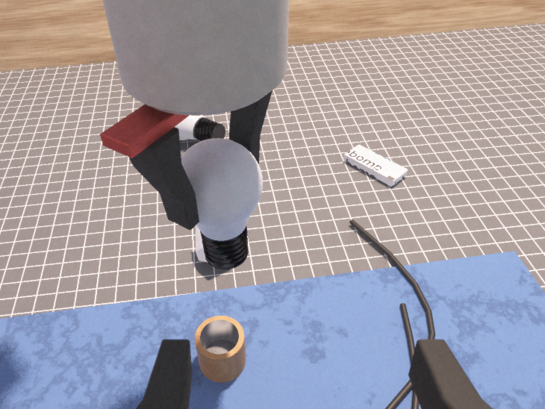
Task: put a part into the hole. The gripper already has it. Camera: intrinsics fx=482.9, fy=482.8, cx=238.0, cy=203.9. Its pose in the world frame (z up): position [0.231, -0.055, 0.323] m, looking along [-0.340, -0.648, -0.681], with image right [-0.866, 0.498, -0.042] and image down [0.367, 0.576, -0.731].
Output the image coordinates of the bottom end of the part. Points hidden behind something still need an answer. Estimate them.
(226, 253)
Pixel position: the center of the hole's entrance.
(219, 336)
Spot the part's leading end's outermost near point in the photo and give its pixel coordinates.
(228, 269)
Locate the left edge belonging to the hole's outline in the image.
(200, 338)
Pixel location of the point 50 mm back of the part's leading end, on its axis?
(218, 190)
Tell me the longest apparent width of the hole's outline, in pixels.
39 px
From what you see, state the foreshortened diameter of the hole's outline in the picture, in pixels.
34 px
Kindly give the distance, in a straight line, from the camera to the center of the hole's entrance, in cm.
34.3 cm
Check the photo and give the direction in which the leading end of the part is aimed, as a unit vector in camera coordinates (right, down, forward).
[0.07, 0.71, 0.70]
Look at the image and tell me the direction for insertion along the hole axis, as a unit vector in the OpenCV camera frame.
[0.04, 0.73, 0.68]
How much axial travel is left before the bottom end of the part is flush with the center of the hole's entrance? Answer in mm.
79.9 mm
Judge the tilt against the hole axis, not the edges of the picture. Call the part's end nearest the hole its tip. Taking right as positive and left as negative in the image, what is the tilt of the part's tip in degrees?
1.6°
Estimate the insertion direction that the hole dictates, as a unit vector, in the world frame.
[0.00, 0.00, -1.00]
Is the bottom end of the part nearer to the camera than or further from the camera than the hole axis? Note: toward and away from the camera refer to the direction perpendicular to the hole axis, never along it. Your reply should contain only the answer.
Further
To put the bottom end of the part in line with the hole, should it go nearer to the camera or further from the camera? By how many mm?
Nearer, 4.1 mm
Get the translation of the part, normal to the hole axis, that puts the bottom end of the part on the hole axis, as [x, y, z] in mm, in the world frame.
[10.8, -0.3, 0.0]
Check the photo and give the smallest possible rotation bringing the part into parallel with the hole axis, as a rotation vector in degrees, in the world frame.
[1, -2, 0]
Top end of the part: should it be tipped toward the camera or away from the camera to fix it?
away
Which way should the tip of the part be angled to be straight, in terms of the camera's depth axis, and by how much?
Toward the camera, 1.7°
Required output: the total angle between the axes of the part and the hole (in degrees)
2.3°
